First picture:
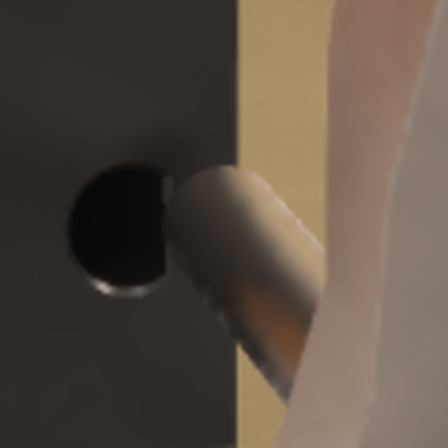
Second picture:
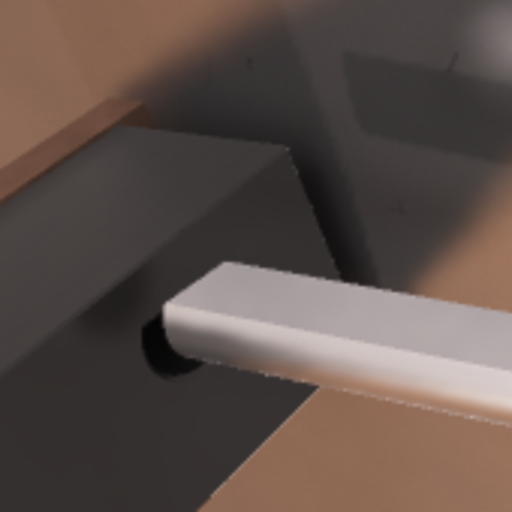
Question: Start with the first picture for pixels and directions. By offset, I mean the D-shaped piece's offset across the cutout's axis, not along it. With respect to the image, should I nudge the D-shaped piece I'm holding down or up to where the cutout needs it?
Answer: down
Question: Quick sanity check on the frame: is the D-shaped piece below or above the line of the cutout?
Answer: Above
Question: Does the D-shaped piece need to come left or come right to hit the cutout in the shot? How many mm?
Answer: Left, 6.9 mm
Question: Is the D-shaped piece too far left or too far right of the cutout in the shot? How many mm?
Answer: Right, 6.9 mm
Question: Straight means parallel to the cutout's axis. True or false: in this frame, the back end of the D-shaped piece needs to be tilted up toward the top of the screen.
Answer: True
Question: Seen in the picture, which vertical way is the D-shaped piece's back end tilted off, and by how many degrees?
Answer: Down, 4°
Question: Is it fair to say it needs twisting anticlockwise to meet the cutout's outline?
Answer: Yes
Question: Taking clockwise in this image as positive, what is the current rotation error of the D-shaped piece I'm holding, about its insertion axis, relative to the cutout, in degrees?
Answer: +8°
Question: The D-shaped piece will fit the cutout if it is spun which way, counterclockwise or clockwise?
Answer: counterclockwise
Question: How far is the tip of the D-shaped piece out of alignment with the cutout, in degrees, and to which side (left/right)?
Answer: 5 degrees, right
